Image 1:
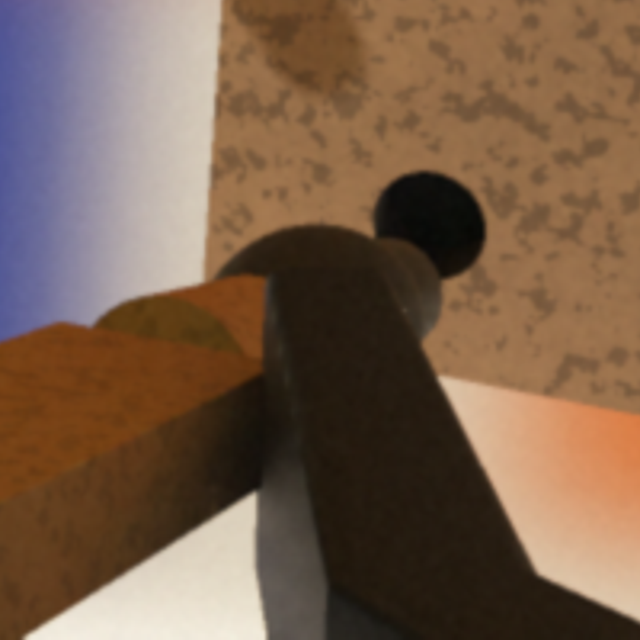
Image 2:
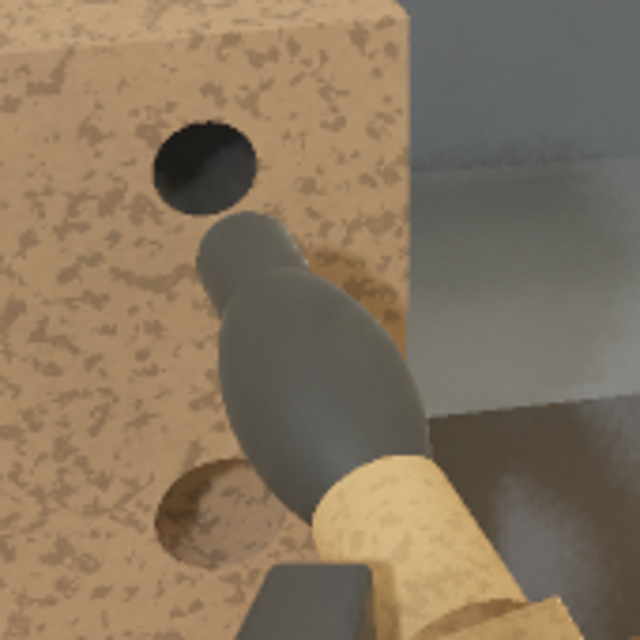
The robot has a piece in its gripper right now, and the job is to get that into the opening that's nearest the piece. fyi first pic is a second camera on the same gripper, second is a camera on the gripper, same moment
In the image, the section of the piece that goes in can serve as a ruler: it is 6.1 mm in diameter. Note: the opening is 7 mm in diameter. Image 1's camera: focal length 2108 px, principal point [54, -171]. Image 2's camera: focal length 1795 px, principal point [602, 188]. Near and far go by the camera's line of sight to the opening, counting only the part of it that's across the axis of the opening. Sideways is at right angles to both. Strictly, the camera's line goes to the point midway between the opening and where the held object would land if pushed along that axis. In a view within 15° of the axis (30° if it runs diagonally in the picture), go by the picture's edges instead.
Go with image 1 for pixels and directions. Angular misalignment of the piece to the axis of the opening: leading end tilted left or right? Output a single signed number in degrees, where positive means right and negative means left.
11

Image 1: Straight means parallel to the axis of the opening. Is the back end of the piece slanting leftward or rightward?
It slants leftward.

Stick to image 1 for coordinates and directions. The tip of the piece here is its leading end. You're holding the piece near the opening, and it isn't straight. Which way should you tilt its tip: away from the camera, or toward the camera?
toward

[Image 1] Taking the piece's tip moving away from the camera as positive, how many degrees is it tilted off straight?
9°
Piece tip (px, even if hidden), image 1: [394, 290]
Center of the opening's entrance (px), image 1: [429, 226]
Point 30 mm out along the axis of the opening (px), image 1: [318, 438]
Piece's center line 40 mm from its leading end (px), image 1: [96, 430]
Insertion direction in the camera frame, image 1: [0.34, -0.16, 0.93]
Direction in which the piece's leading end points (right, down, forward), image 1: [0.44, 0.06, 0.90]
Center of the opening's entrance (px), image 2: [205, 169]
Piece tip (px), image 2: [238, 243]
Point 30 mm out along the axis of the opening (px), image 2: [311, 412]
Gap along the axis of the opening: 10.7 mm
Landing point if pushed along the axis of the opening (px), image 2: [205, 169]
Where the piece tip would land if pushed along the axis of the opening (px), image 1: [428, 226]
